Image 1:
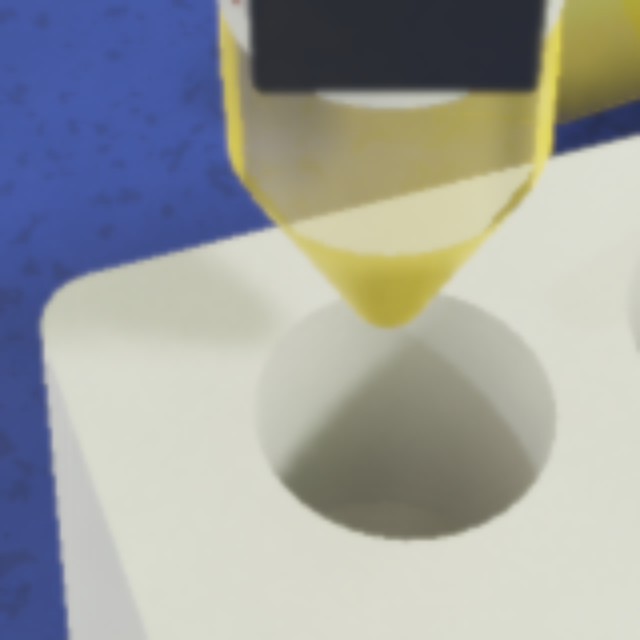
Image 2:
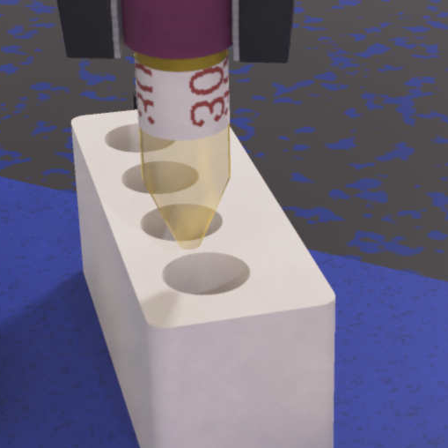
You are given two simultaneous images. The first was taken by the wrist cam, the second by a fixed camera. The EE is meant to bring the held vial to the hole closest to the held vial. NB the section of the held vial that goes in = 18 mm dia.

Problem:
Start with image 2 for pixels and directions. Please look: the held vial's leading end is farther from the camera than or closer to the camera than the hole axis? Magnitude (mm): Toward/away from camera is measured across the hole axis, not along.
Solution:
1.0 mm closer
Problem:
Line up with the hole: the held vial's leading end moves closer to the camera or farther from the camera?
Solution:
Farther
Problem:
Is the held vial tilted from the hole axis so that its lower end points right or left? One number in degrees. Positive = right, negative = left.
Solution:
0
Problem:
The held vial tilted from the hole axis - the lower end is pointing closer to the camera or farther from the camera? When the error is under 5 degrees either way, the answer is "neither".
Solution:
neither
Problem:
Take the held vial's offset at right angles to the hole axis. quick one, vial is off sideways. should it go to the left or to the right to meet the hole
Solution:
to the right
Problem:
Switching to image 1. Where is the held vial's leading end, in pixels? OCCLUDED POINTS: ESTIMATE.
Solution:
(387, 297)
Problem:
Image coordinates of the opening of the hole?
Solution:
(405, 411)
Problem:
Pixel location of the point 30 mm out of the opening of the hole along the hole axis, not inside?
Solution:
(436, 93)
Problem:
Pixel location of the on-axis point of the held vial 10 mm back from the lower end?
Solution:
(388, 193)
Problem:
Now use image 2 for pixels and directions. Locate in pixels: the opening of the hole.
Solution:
(206, 273)
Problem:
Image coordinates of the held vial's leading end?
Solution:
(189, 244)
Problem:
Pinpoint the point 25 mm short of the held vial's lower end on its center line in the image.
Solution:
(184, 135)
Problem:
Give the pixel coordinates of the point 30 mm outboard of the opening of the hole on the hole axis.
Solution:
(201, 143)
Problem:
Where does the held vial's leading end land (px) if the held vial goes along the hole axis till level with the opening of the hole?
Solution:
(190, 276)
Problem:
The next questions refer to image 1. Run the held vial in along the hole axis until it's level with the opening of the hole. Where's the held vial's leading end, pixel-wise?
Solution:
(381, 369)
